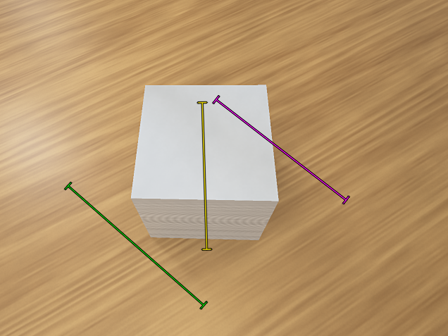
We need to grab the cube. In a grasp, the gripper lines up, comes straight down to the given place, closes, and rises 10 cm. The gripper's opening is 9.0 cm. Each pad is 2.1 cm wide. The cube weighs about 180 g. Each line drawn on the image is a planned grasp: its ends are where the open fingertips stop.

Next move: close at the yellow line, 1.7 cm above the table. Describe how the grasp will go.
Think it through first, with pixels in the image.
Open fingertips: [206, 249] and [202, 102]
Way in: clear.
The fingers overlap it by 4.2 cm from their tips.
Width at the pads: 5.8 cm
Once gripped, the pads press on it head-on.
Weight: about 180 g
Center of mass: [204, 166], 0.1 cm horizontally from the middle of where it's gripped
The pads can hold that.
Answer: It's held firmly, and lifts cleanly.
